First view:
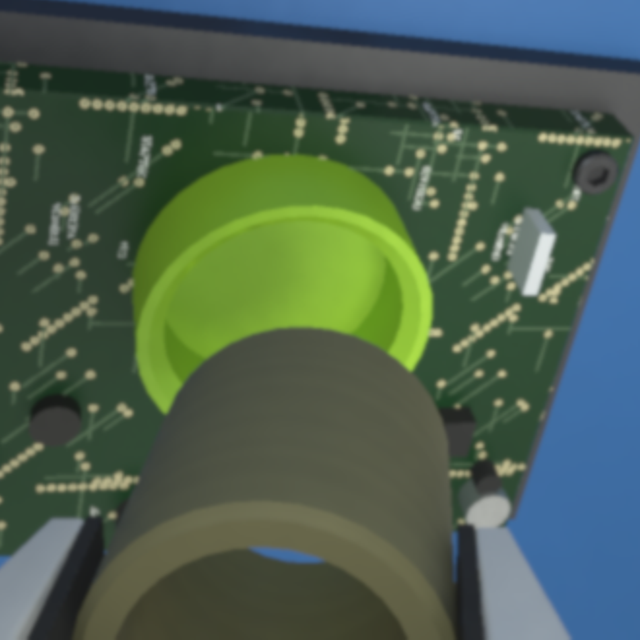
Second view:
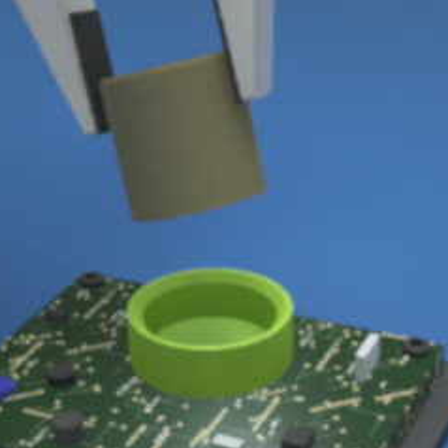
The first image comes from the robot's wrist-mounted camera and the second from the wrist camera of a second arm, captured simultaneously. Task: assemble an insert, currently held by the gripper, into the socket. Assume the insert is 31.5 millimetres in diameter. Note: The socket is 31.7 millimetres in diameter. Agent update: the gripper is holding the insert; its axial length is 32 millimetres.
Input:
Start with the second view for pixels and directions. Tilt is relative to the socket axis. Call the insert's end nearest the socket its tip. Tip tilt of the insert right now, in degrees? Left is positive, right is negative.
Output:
-11°
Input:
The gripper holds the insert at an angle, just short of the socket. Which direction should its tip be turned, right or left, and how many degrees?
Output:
Left, 11 degrees
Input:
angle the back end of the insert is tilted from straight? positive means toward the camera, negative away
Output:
-18°
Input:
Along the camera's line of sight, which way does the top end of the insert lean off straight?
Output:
Away from the camera
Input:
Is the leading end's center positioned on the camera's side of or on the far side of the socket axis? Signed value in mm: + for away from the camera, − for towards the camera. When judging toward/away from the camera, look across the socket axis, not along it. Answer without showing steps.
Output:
3.3
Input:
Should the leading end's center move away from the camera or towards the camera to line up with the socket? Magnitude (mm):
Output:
towards, 3.3 mm
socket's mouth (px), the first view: (289, 333)
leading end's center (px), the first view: (304, 461)
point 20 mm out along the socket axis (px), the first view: (317, 445)
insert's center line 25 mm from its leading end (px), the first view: (274, 625)
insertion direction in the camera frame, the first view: [-0.26, -0.41, 0.87]
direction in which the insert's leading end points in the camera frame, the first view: [0.01, -0.20, 0.98]
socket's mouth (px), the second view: (209, 306)
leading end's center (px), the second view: (199, 204)
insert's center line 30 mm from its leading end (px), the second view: (168, 72)
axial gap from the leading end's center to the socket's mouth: 24.7 mm
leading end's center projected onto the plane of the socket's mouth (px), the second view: (202, 300)
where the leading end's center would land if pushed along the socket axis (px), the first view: (270, 318)
